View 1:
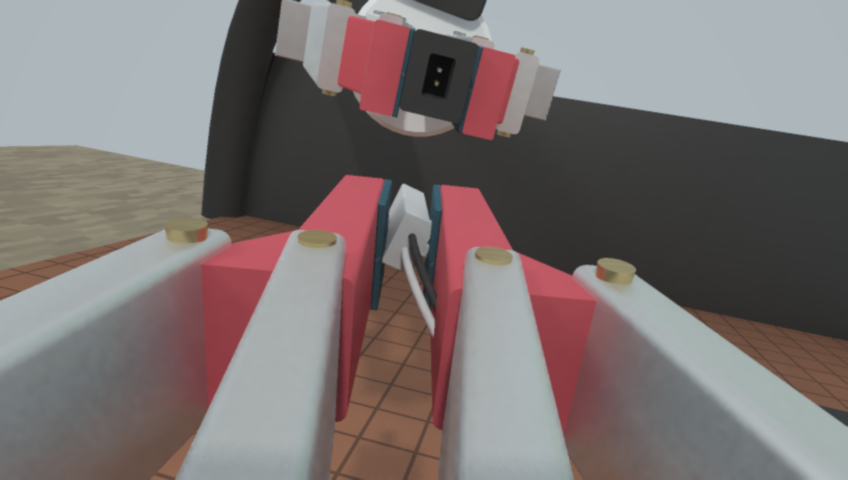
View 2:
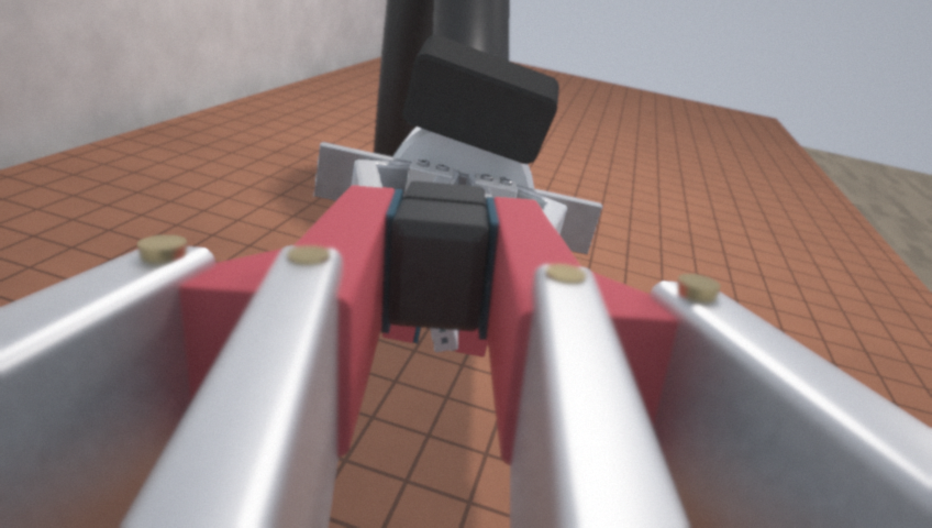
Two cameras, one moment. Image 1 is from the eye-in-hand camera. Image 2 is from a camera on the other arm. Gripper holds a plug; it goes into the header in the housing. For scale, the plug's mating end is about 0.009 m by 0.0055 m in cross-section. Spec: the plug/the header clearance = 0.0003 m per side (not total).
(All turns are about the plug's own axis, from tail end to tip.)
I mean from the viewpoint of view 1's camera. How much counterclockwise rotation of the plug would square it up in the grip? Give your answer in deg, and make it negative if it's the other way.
+21
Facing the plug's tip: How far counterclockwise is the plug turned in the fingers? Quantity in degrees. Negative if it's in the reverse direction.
+21
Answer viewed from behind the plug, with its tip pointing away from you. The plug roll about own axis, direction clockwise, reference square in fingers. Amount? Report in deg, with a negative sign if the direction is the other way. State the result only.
+21
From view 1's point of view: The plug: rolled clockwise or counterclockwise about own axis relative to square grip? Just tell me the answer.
clockwise
